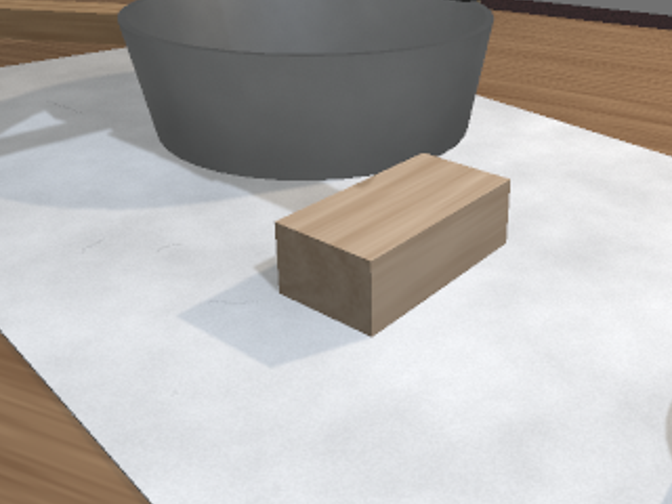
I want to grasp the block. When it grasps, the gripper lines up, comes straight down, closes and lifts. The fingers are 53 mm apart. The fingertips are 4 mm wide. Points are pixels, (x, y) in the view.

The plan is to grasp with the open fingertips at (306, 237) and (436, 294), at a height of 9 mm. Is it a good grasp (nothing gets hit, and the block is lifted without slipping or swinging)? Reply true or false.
true
